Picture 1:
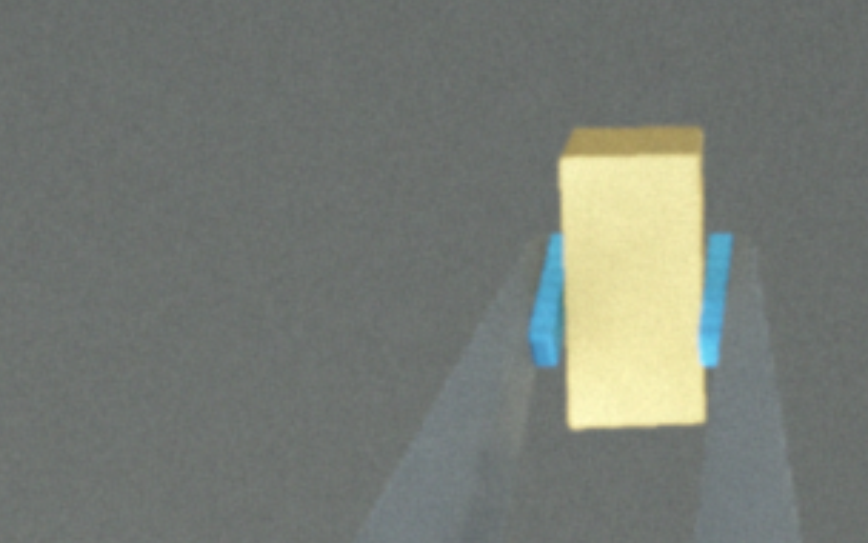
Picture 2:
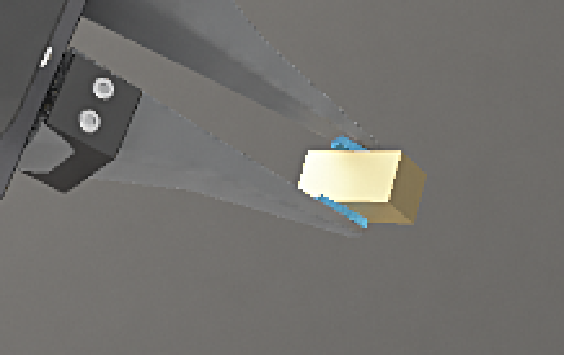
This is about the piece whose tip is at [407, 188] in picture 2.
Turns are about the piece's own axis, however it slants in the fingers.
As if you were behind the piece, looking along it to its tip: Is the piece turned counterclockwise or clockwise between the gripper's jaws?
Clockwise
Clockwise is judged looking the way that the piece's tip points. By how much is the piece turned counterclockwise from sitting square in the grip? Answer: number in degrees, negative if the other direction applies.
-6
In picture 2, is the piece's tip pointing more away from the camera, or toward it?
Toward
